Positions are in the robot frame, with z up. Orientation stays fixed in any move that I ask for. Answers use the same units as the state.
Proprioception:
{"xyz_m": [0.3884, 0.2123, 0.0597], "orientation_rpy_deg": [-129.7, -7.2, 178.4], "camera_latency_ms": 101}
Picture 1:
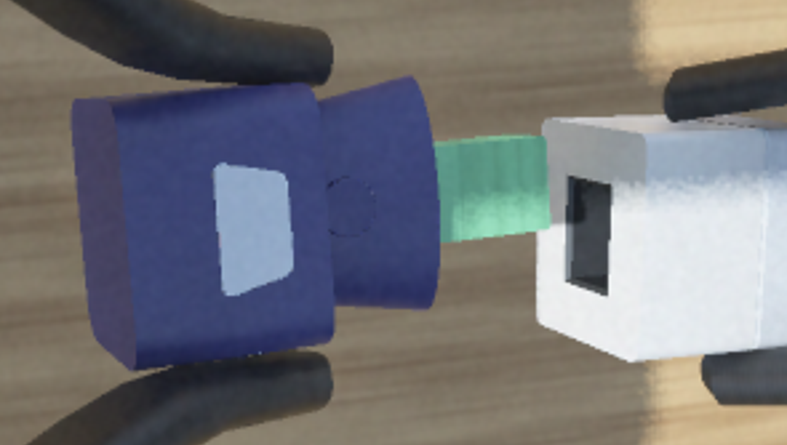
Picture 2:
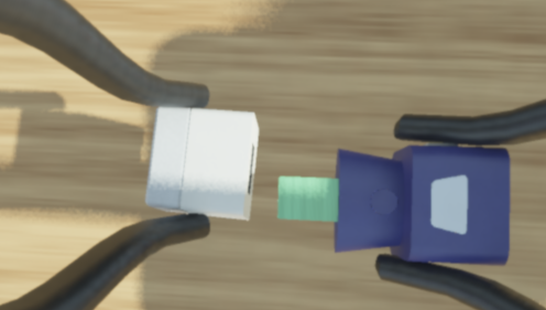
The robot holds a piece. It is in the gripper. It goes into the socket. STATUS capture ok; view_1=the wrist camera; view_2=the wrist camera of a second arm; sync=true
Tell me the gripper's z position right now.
0.0597 m
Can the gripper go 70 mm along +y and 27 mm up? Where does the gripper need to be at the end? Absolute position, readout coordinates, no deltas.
[0.3884, 0.2823, 0.0867]
